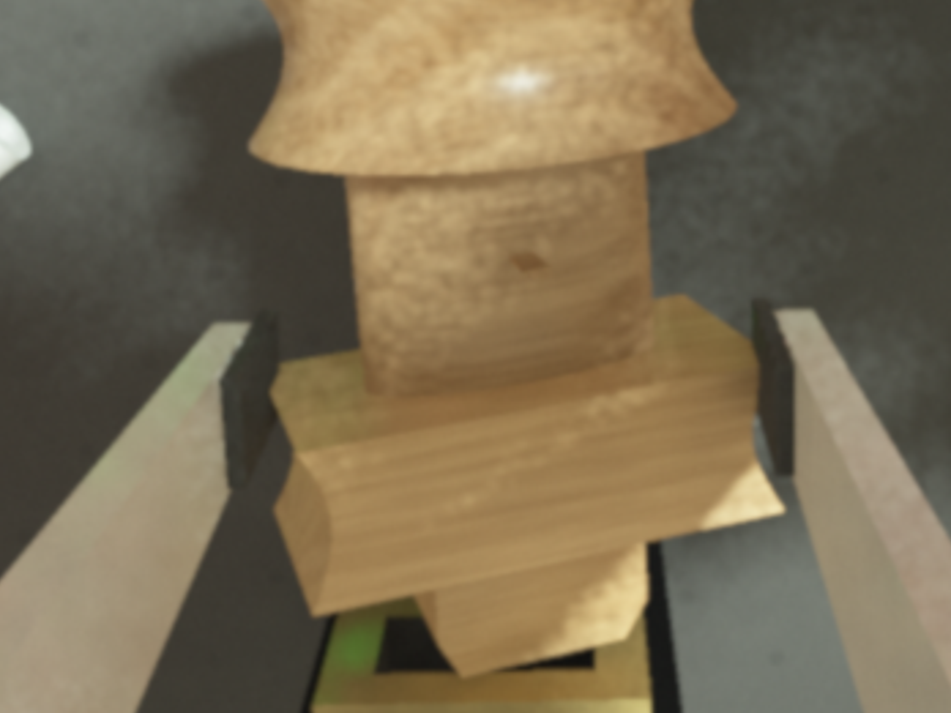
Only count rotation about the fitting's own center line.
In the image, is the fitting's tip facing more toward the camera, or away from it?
Away

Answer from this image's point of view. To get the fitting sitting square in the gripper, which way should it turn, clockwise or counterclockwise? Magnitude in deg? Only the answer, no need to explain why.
Clockwise, 19°

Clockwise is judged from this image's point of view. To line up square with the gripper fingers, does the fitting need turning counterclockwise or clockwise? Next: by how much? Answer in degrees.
Clockwise, 19°
